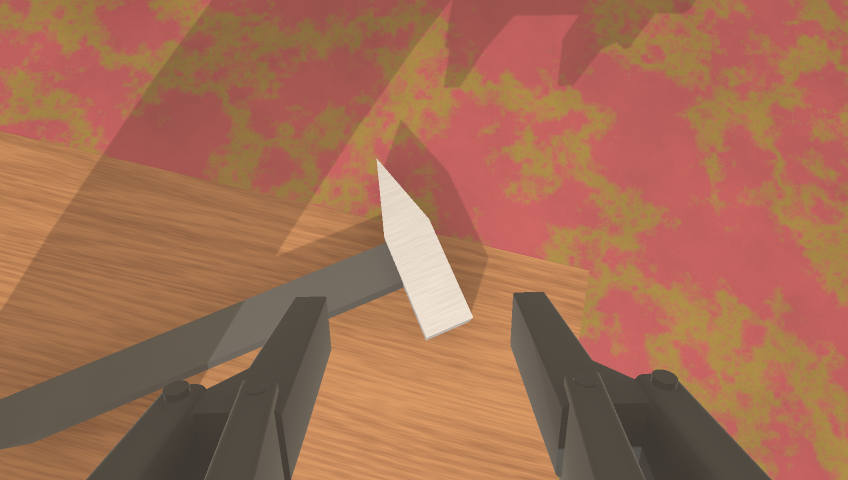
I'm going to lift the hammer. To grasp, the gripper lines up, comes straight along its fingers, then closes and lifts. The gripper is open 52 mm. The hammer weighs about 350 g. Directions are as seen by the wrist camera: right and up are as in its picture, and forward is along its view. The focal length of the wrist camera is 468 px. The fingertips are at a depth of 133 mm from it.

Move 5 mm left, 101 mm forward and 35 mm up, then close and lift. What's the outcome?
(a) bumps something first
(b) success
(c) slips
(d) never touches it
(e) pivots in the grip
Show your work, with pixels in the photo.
Open fingertips: (359, 218) and (463, 216)
Their height above the table: 17 mm
Way in: clear.
The fingers overlap it by 14 mm from their tips.
Width at the pads: 27 mm
Once gripped, the pads press on it about 10° from head-on.
Weight: about 350 g
Center of mass: (393, 270)
The pads can hold that.
Answer: b

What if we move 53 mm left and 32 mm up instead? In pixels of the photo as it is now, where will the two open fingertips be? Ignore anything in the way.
(142, 209) and (326, 206)

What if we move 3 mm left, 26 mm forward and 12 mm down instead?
(336, 346) and (489, 342)
